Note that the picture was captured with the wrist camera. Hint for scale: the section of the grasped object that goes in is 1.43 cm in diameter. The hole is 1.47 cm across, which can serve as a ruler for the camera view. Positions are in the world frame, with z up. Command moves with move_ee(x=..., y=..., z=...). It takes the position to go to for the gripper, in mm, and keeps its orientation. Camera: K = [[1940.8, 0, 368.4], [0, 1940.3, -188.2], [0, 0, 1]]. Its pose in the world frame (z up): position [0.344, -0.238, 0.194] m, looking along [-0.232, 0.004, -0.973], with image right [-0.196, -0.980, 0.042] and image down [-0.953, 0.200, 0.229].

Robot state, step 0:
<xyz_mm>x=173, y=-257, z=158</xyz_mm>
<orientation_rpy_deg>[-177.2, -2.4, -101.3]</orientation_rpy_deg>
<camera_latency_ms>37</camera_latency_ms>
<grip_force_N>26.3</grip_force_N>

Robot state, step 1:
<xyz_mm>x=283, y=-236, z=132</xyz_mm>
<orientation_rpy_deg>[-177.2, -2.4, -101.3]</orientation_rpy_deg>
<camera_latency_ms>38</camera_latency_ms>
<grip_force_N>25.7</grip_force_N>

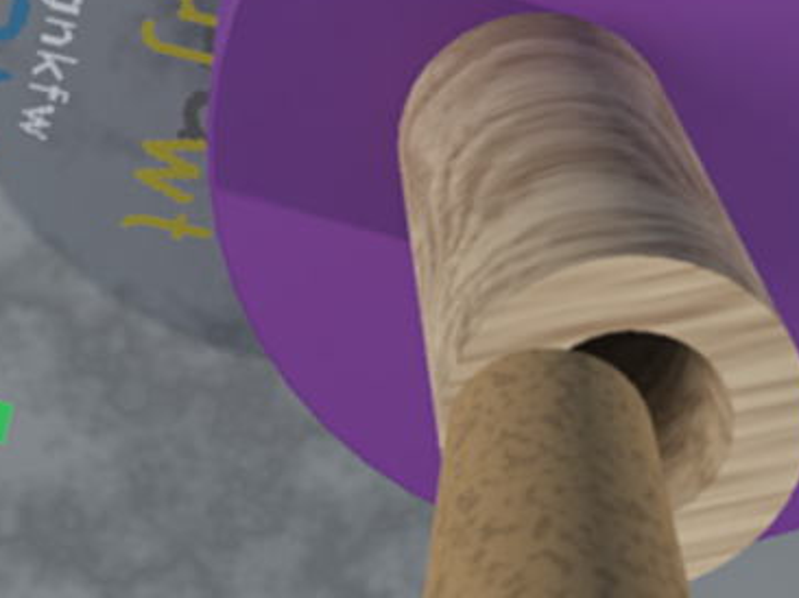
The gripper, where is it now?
x=283, y=-236, z=132
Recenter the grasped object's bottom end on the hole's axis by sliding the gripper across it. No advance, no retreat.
move_ee(x=272, y=-242, z=132)
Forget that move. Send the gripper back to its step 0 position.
move_ee(x=173, y=-257, z=158)
